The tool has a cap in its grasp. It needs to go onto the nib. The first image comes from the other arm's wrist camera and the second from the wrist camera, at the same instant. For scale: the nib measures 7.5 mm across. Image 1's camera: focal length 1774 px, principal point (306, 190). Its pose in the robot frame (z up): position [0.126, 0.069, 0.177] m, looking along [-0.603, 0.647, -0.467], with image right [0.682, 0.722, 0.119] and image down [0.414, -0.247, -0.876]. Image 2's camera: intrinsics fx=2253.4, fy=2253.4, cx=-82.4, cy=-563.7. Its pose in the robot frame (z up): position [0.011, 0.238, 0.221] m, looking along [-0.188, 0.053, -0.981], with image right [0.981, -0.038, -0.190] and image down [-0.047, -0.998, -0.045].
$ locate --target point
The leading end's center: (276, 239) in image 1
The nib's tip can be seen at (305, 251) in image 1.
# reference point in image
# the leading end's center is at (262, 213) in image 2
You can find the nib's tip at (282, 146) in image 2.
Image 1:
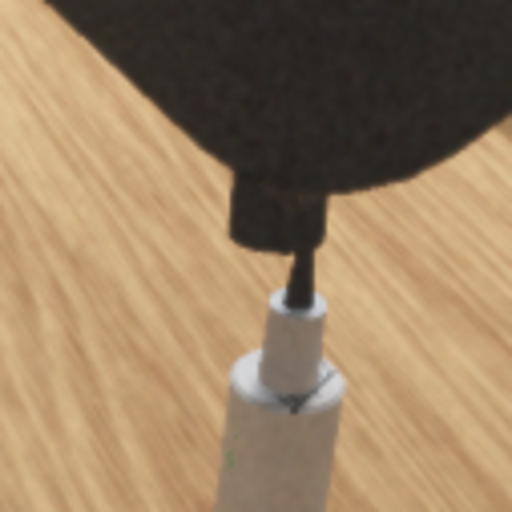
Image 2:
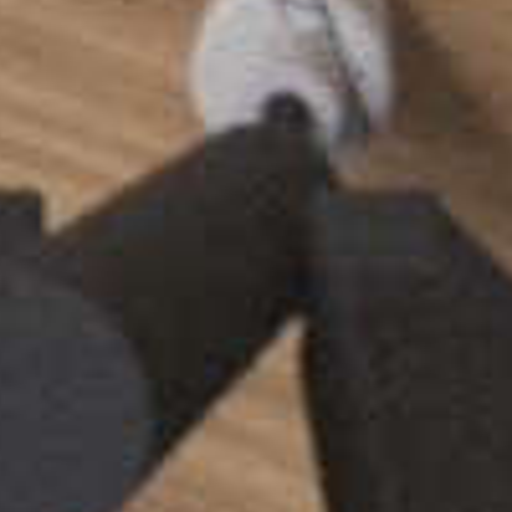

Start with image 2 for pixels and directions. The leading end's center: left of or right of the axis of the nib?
Left

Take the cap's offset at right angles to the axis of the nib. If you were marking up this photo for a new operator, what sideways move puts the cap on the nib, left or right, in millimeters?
Right, 0.7 mm
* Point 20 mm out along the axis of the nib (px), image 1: (326, 94)
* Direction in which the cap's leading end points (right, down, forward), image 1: [-0.08, 0.95, 0.29]
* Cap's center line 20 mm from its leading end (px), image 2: (182, 279)

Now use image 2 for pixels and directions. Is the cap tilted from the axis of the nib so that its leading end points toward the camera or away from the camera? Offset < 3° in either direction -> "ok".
Away

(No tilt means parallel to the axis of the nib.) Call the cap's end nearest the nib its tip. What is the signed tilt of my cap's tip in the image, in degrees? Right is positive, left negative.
11°
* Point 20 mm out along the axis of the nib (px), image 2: (271, 243)
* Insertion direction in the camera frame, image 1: [-0.12, 0.88, 0.47]
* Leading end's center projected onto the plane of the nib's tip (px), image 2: (263, 204)

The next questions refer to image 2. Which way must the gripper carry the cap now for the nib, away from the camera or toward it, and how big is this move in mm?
Toward the camera, 3.8 mm.

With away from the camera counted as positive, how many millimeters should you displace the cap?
-3.8 mm
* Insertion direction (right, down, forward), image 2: [0.19, 0.05, 0.98]
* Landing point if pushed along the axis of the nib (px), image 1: (274, 255)
